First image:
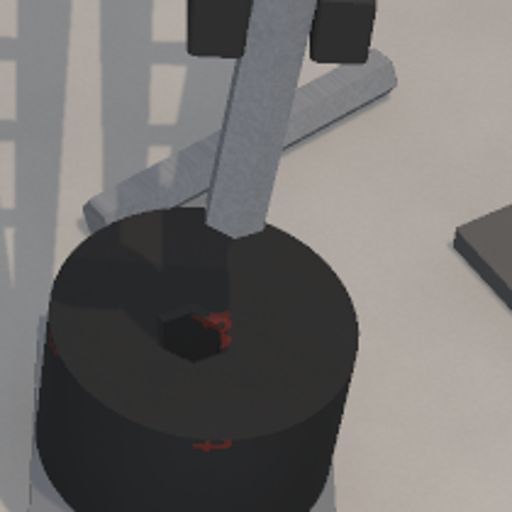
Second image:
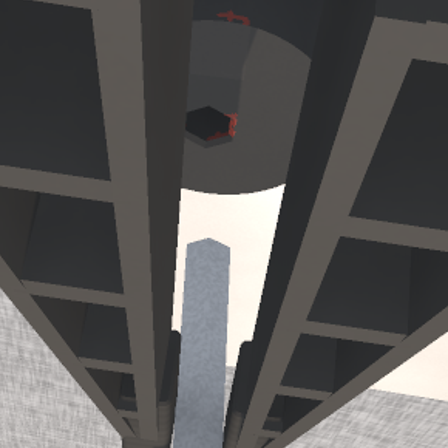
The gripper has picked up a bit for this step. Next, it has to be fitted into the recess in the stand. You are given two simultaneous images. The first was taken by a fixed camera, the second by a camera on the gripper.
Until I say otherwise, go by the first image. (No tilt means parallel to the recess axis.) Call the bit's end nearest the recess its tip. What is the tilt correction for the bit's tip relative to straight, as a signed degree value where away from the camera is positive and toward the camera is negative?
+3°
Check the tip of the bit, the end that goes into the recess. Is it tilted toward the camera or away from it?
Toward the camera
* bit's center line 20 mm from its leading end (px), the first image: (257, 112)
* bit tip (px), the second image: (207, 251)
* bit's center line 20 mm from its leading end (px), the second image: (203, 341)
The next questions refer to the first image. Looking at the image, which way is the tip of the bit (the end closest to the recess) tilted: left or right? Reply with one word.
left
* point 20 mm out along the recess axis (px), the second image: (197, 209)
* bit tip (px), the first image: (233, 218)
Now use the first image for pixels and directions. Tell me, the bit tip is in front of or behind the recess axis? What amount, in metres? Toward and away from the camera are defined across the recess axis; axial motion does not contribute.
0.0021 m in front
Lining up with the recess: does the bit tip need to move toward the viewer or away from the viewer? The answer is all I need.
away
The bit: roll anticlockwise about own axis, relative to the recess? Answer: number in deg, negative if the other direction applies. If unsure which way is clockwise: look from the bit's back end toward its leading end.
0
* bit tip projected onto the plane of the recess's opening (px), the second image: (219, 138)
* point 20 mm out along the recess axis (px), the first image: (208, 240)
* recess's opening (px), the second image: (207, 127)
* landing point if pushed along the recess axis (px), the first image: (211, 347)
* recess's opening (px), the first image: (192, 333)
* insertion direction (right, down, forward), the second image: [0.08, -0.90, 0.43]
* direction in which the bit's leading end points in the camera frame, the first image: [-0.12, 0.74, 0.66]
